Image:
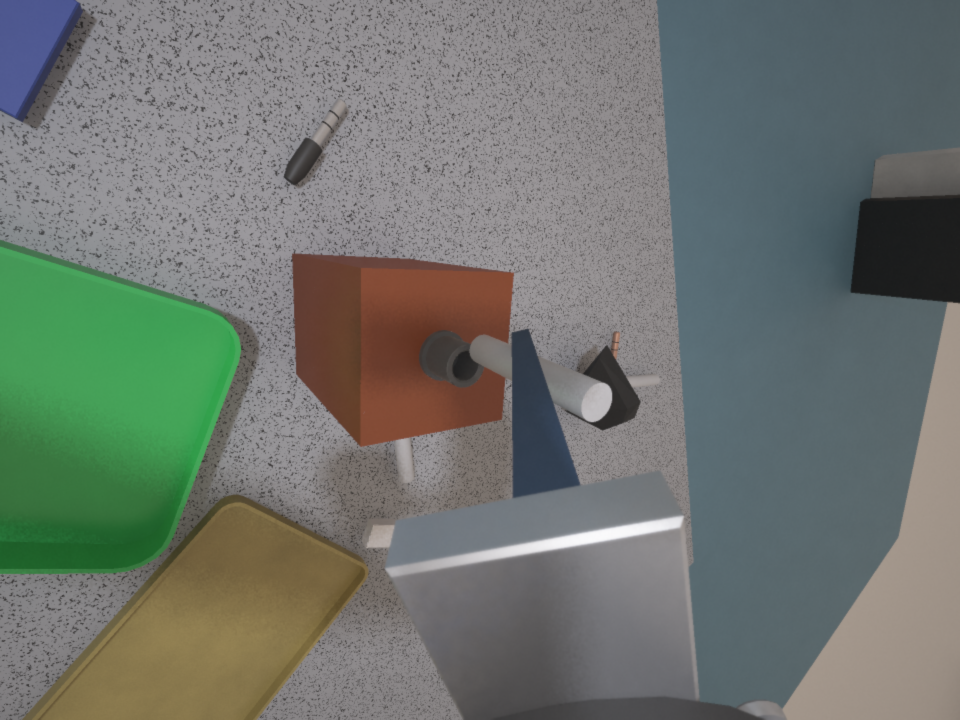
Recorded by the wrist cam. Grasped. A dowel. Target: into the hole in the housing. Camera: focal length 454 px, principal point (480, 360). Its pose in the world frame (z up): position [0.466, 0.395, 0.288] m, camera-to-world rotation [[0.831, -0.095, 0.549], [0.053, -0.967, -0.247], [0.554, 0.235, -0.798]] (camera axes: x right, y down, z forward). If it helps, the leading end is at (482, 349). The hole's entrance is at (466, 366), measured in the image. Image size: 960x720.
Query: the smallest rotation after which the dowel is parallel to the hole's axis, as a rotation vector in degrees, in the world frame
[-1, 3, 0]
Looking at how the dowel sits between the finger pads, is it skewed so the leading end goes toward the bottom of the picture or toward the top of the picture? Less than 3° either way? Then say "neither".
neither
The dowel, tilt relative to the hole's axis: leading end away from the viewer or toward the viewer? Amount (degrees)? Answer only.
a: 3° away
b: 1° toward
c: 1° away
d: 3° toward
a
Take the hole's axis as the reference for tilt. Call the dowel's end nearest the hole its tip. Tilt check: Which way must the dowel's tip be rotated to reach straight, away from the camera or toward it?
The tip must be rotated 3° toward the camera.
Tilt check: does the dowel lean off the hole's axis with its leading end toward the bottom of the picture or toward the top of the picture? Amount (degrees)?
Up, 2°
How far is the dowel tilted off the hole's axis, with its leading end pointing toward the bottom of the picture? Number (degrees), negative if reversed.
-2
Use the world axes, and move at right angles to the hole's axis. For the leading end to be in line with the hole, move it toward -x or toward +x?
-x
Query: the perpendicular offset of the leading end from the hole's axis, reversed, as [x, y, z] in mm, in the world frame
[-5.1, -7.5, 0.0]
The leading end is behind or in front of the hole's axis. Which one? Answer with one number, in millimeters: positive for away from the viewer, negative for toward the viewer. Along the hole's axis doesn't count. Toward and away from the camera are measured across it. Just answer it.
2
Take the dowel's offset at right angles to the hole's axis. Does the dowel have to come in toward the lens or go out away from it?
in
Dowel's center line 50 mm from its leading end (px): (563, 386)
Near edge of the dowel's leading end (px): (471, 343)
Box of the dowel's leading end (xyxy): [469, 334, 494, 363]
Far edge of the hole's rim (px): (478, 371)
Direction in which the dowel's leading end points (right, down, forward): [-0.50, -0.26, 0.82]
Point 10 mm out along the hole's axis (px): (480, 372)
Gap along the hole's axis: 3 mm
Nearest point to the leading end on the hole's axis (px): (470, 368)
